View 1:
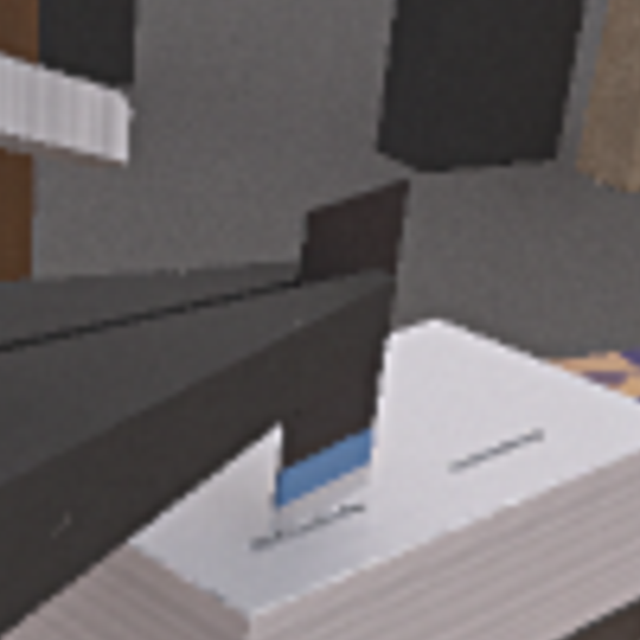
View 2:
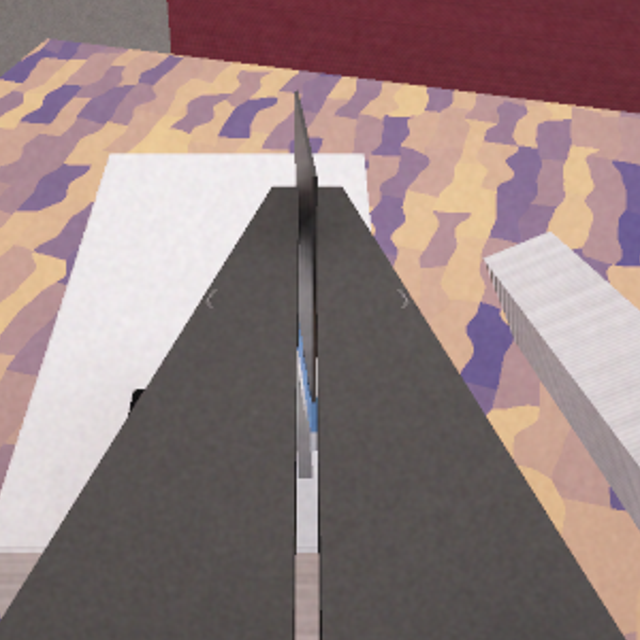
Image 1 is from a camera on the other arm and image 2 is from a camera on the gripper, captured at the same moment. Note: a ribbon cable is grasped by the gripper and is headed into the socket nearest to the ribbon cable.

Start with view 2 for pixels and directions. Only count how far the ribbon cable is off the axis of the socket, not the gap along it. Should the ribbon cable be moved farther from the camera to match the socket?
No

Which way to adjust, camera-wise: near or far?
Near.
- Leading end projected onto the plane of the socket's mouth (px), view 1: [317, 522]
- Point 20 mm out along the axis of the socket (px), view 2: [305, 320]
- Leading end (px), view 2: [305, 396]

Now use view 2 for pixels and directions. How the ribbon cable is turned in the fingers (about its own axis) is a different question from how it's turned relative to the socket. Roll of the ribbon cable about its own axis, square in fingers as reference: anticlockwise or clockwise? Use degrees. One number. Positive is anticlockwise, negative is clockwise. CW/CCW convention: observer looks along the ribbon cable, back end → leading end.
6
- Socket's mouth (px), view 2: [305, 417]
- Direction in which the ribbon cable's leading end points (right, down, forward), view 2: [0.00, 0.82, 0.57]

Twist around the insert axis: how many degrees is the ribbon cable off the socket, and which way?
6°, counterclockwise
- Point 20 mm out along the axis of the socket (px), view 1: [322, 404]
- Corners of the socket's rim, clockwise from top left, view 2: [299, 365], [311, 365], [312, 476], [298, 476]
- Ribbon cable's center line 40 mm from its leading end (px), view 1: [352, 252]

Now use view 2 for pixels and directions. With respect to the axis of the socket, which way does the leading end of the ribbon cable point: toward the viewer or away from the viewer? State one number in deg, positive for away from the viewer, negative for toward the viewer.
0
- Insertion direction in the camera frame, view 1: [-0.03, 0.86, 0.51]
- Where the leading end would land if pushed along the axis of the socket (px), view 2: [305, 407]
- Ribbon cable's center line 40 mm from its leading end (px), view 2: [305, 184]
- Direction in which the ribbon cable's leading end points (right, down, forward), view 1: [-0.03, 0.86, 0.51]
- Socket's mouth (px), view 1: [307, 525]
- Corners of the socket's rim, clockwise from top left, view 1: [245, 546], [357, 501], [367, 506], [255, 551]
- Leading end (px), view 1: [319, 507]

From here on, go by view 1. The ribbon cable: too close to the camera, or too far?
Too far

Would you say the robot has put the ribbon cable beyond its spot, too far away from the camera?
Yes
